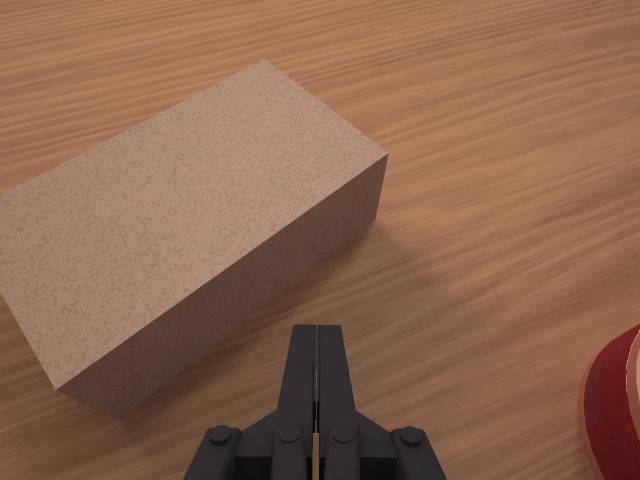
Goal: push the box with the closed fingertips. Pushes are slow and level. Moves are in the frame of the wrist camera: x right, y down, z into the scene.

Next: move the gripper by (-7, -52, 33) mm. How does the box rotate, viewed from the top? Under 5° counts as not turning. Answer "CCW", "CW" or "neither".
CCW

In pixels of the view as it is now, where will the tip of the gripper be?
(300, 191)

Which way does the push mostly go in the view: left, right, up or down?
up

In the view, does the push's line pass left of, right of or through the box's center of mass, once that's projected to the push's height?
Right of it
